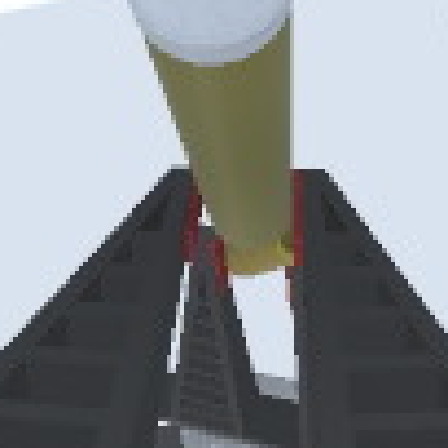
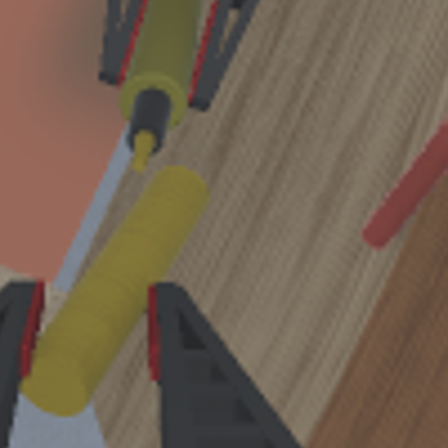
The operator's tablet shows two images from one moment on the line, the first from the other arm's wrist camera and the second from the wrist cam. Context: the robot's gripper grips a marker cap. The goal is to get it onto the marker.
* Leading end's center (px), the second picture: [180, 191]
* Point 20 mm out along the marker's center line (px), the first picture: [258, 255]
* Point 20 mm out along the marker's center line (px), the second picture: [123, 234]
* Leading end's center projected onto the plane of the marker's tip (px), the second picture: [181, 184]

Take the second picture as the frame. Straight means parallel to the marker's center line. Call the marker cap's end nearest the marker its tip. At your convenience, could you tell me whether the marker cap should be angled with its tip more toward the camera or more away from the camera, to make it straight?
Away
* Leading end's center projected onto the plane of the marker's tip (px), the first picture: [299, 230]
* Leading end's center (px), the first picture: [299, 233]
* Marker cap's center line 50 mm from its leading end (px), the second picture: [51, 386]
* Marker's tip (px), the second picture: [139, 166]
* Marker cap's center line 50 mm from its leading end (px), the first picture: [244, 254]
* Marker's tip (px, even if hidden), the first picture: [255, 236]

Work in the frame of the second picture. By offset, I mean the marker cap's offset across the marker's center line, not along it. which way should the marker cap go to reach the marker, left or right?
left

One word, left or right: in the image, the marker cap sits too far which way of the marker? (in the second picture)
right

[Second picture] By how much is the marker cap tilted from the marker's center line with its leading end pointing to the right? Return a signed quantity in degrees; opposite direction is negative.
14

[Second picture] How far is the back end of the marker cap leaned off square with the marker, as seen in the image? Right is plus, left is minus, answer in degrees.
-14°

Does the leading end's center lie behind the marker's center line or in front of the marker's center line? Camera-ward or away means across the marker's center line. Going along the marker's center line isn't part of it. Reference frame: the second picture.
Behind
